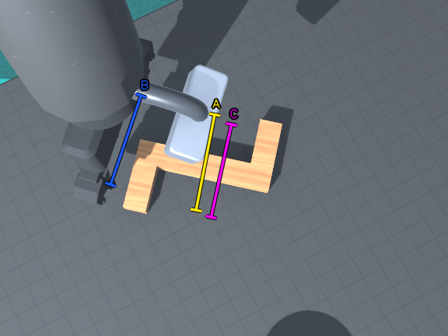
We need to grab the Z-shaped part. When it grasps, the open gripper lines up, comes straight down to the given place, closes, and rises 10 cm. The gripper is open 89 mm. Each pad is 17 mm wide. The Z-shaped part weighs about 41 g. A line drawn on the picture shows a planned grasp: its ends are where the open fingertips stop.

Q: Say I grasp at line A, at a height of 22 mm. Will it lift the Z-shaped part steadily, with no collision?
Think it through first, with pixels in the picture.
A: Open fingertips: [196, 210] and [214, 114]
Way in: clear.
Between the pads: nothing. They close 6 mm short of it.
Answer: No
